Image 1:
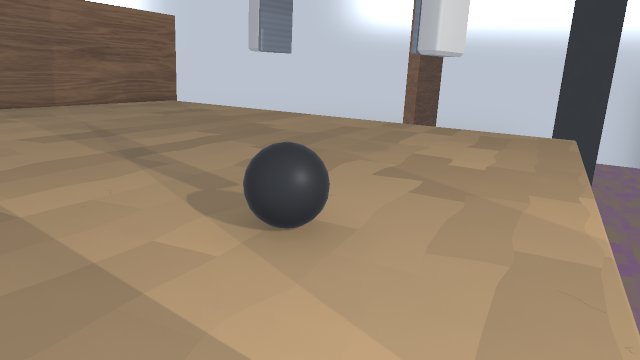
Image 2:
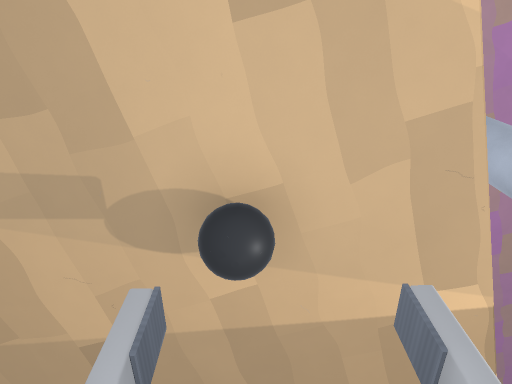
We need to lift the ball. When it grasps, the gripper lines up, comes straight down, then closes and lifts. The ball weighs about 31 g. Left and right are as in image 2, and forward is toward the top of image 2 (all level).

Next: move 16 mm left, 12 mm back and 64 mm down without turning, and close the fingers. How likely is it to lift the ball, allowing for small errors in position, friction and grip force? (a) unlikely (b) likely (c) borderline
c

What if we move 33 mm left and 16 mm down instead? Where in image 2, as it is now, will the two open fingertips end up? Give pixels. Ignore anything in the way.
(98, 282) and (311, 280)

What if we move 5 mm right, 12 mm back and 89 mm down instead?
(204, 224) and (351, 222)
